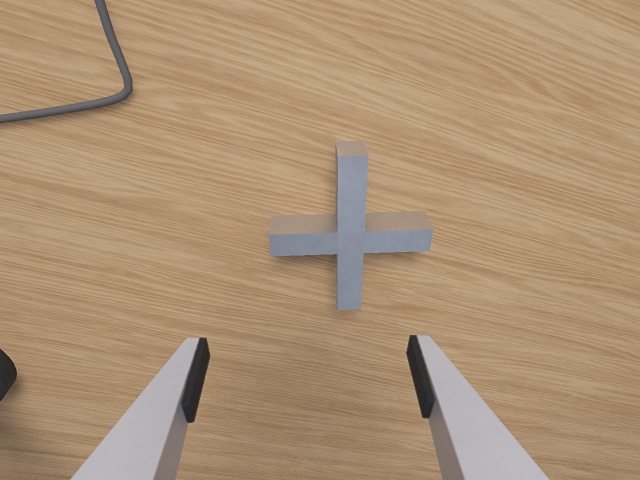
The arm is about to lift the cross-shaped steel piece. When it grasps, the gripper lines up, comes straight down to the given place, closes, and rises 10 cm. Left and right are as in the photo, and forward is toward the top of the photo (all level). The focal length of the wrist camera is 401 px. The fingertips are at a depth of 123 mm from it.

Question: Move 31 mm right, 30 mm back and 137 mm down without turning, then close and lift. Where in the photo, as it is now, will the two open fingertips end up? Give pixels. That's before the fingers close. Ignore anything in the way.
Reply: [309, 205] and [406, 204]

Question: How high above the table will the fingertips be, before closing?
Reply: 14 mm

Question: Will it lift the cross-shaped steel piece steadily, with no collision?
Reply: Yes.

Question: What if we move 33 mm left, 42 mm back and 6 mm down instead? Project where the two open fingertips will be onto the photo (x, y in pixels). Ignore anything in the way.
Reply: [141, 410] and [304, 407]

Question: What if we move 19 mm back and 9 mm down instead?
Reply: [222, 361] and [395, 359]

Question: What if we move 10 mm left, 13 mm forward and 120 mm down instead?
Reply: [231, 152] and [345, 152]
